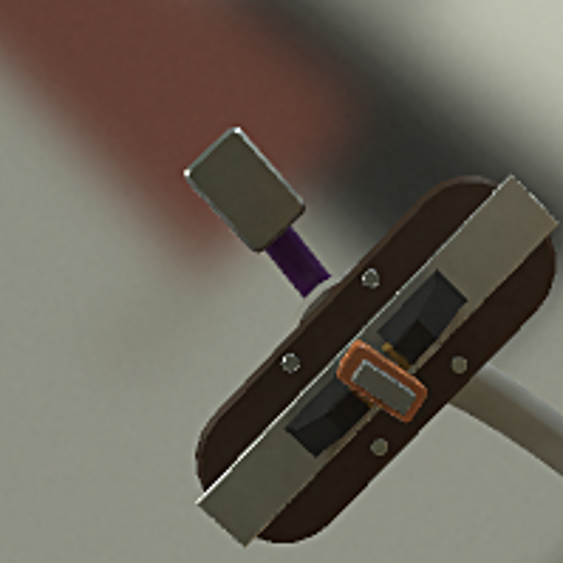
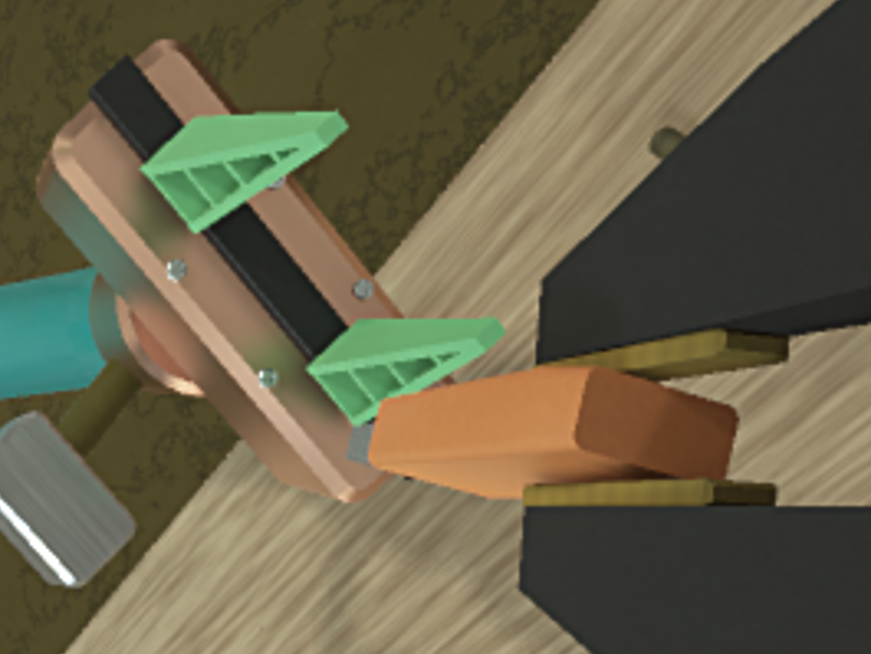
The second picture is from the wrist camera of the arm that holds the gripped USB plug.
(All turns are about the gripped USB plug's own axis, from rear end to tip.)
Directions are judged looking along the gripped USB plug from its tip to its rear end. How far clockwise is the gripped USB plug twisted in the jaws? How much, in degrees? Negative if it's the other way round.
-10
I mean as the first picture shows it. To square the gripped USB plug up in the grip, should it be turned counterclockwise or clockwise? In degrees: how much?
clockwise, 10°
